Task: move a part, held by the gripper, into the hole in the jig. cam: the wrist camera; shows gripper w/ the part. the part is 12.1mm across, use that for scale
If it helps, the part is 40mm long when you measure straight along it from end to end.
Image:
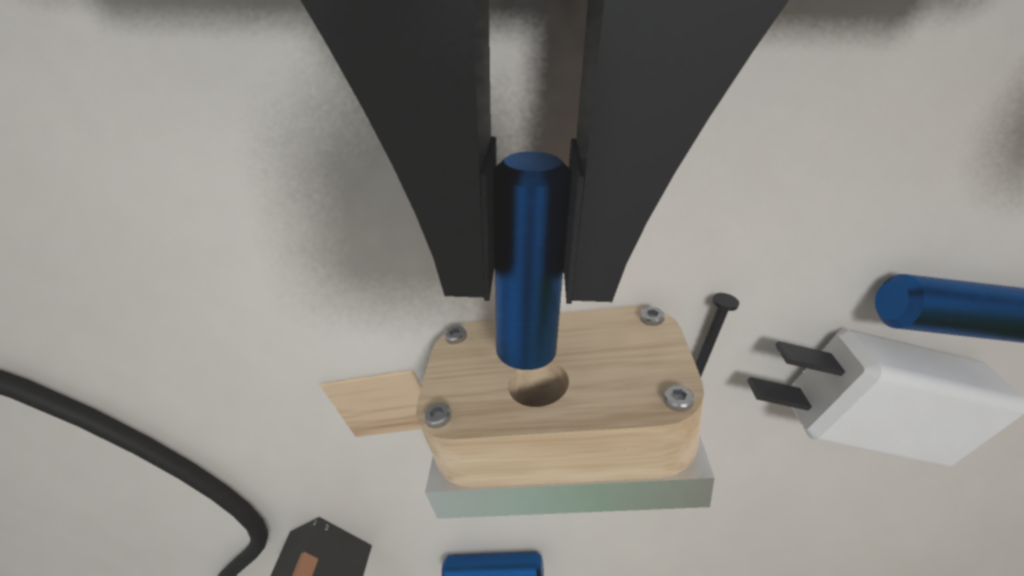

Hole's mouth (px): (538, 382)
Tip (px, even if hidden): (525, 354)
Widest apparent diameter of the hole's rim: 61 px
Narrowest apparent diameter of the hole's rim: 45 px
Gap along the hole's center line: 7.4 mm
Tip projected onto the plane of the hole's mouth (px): (531, 380)
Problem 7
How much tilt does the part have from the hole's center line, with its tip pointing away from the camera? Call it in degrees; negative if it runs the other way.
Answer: +1
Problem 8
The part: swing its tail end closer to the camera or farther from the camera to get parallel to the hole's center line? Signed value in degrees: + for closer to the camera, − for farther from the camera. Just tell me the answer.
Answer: -1
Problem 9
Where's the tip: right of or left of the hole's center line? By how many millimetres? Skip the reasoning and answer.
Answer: 1.4 mm left
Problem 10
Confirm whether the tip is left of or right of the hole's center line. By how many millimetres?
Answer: 1.4 mm left
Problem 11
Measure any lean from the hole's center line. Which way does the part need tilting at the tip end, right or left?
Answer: Right
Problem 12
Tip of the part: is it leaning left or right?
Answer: Left.
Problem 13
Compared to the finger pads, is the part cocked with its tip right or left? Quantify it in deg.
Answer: 0 degrees
